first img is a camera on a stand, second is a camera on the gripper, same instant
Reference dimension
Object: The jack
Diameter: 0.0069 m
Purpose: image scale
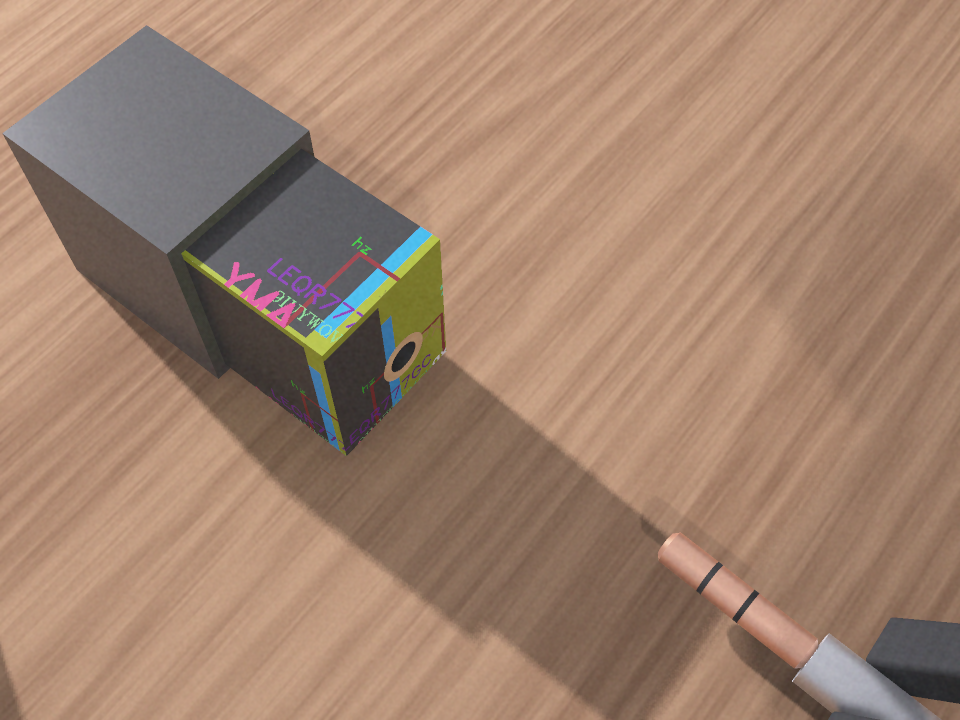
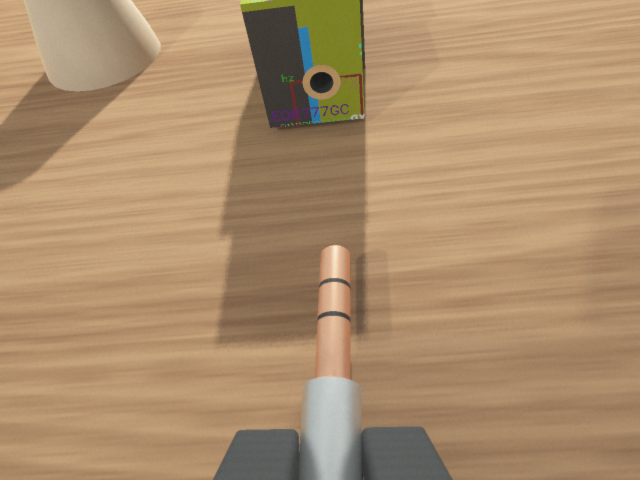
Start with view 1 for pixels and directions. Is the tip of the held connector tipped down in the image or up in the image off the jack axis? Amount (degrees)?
3° up
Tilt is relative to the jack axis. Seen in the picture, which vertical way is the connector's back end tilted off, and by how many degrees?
Down, 3°
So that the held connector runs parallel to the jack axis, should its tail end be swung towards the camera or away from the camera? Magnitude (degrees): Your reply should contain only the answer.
1° away
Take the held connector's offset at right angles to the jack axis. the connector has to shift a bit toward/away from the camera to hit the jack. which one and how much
toward, 5 mm
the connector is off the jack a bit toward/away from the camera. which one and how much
away, 5 mm
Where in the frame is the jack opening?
(403, 356)
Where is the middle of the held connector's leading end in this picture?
(665, 543)
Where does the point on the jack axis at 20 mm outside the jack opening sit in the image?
(486, 415)
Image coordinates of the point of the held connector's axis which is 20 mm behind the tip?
(760, 617)
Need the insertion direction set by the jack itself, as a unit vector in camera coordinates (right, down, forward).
[-0.78, -0.54, 0.32]
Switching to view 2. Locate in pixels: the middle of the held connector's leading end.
(335, 251)
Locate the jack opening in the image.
(321, 82)
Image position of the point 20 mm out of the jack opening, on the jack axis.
(322, 124)
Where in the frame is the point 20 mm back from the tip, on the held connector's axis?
(333, 335)
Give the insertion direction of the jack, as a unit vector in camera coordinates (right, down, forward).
[-0.01, -0.78, 0.62]
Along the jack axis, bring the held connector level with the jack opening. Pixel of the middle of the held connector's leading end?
(328, 95)
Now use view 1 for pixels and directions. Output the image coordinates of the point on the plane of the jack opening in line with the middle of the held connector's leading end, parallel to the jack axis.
(410, 362)
